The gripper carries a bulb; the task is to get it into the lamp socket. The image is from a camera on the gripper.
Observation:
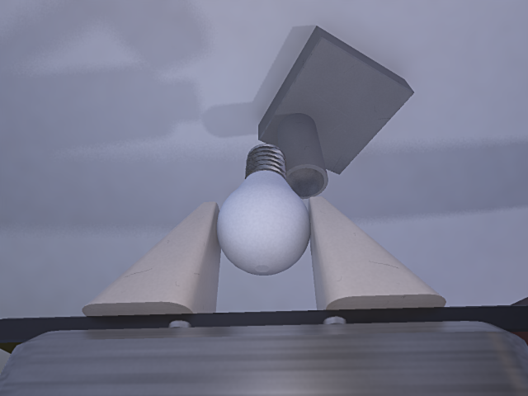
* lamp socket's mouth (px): (304,183)
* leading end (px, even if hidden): (266,158)
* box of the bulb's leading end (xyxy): [248, 143, 284, 171]
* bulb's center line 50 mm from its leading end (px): (262,260)
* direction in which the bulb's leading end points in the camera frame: [0.03, -0.74, 0.67]
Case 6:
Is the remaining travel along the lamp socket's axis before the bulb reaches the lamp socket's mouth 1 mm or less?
yes
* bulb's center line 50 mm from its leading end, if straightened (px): (268,256)
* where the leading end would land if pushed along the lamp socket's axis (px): (266,157)
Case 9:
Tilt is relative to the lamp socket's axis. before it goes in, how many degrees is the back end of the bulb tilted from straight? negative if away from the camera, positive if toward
-2°
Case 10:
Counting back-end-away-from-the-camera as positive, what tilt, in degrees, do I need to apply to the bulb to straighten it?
-2 degrees
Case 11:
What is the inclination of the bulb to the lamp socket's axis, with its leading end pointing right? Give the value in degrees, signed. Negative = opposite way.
2
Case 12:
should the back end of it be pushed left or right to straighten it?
right
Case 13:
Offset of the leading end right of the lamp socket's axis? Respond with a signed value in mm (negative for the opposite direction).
-16
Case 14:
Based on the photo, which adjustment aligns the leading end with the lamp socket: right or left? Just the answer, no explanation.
right
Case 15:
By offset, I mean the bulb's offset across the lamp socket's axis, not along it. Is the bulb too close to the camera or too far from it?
Too close
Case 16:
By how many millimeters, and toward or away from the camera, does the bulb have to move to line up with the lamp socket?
17 mm away from the camera.
